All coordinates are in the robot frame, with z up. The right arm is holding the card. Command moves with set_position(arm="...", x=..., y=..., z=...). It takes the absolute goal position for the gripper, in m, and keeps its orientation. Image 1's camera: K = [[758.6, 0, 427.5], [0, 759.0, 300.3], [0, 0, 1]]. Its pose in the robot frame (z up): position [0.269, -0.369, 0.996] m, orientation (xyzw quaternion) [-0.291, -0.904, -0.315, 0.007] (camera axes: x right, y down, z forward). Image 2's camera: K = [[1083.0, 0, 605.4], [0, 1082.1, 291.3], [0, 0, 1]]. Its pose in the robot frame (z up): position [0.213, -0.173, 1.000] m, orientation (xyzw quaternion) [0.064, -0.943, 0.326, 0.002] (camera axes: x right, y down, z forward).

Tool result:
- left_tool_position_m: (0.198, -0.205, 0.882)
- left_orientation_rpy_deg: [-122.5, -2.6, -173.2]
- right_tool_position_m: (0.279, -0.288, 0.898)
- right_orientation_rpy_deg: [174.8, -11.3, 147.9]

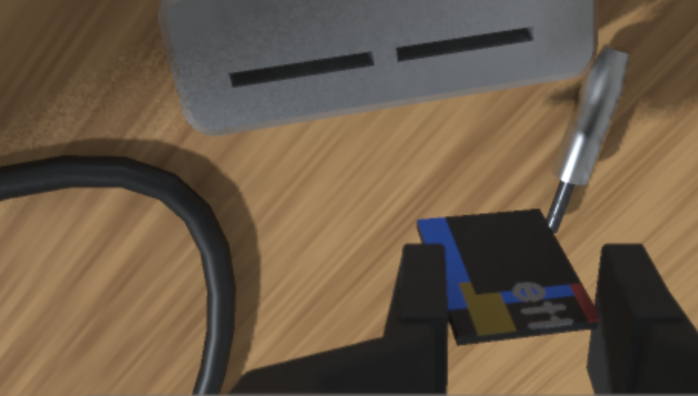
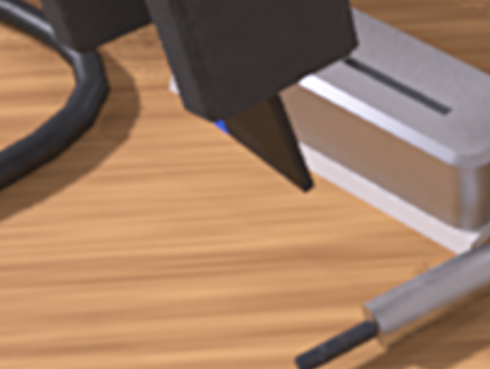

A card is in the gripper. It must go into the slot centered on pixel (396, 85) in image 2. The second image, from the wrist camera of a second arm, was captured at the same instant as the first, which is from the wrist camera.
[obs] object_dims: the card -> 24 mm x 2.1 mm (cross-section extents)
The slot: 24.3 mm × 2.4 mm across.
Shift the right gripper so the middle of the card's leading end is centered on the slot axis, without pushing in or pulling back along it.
set_position(arm="right", x=0.264, y=-0.315, z=0.895)
